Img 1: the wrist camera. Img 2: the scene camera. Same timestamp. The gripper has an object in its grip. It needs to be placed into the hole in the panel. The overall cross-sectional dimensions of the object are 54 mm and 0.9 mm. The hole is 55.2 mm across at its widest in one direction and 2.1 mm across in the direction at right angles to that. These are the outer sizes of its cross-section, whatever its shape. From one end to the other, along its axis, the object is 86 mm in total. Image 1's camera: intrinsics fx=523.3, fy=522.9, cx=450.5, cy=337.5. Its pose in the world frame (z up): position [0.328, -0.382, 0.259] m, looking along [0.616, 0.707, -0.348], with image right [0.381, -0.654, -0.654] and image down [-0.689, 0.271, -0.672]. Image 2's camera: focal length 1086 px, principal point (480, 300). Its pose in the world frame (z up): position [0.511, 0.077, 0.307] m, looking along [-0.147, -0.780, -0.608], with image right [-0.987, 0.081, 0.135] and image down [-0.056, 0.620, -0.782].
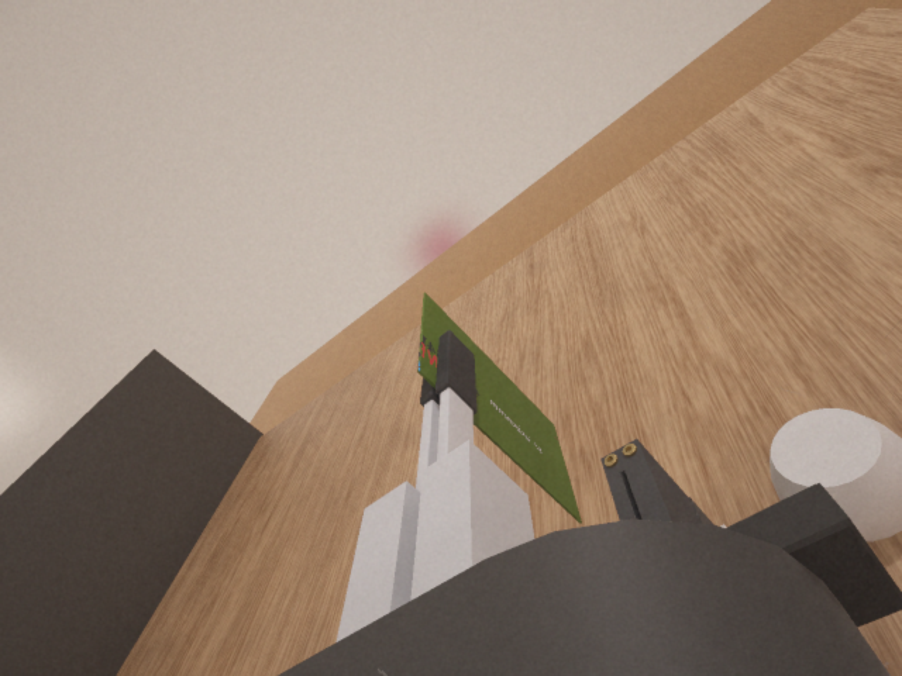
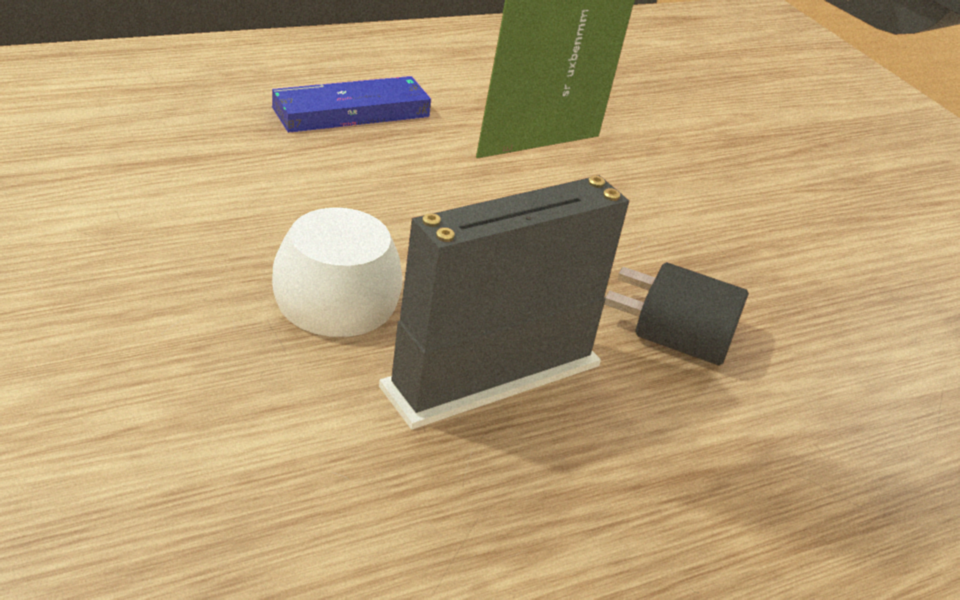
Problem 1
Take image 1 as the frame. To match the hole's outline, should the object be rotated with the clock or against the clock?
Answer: with
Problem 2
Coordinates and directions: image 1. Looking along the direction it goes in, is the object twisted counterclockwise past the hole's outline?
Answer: Yes.
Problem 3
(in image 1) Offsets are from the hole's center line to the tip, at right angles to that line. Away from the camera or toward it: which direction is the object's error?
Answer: Away from the camera.
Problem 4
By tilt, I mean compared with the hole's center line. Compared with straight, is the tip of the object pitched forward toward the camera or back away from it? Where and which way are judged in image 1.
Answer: The tip is pitched back away from the camera.
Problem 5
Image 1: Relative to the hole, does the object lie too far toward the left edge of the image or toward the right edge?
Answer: It lies too far toward the left edge.
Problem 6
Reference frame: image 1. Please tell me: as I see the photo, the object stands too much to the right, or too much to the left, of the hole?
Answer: Too much to the left
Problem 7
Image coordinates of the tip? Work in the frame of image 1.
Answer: (566, 469)
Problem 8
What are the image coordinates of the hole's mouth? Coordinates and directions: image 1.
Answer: (639, 519)
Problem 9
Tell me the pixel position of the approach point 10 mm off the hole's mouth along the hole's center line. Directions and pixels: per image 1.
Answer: (625, 505)
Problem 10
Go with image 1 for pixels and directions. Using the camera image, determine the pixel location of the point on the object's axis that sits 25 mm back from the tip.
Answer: (529, 432)
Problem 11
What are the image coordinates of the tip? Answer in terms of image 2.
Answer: (539, 147)
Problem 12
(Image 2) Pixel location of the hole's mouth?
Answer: (522, 212)
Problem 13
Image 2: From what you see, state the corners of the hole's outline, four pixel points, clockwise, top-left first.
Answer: (459, 226), (578, 197), (581, 200), (462, 229)
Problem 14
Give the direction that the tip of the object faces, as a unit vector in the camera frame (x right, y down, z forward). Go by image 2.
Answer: [-0.17, 0.80, 0.58]
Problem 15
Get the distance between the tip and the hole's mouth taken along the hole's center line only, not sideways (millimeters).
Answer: 35.4
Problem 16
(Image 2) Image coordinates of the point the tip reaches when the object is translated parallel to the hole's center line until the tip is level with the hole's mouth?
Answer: (523, 230)
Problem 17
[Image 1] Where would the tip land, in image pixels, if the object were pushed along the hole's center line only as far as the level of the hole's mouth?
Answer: (614, 518)
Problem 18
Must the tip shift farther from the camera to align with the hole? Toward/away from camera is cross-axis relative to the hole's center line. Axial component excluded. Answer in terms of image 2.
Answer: yes
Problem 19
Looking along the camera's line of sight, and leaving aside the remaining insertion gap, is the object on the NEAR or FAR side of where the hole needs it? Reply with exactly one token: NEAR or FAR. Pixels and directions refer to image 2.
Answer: NEAR
